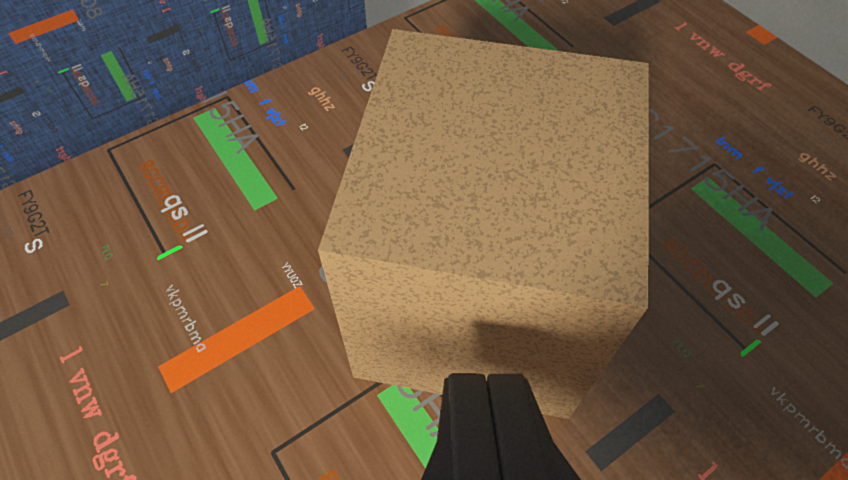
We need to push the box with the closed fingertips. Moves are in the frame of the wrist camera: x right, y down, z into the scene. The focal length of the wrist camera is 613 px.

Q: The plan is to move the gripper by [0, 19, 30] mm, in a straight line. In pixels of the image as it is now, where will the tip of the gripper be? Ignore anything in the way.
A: [473, 452]

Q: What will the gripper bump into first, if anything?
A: Nothing

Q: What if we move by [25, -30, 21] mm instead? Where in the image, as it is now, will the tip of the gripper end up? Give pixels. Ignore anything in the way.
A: [569, 281]

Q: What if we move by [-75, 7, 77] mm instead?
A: [255, 374]

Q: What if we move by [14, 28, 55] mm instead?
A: [510, 455]

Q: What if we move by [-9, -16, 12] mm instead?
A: [444, 338]

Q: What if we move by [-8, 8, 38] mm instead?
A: [443, 407]

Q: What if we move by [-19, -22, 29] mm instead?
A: [406, 310]

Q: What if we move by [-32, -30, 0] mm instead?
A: [349, 291]
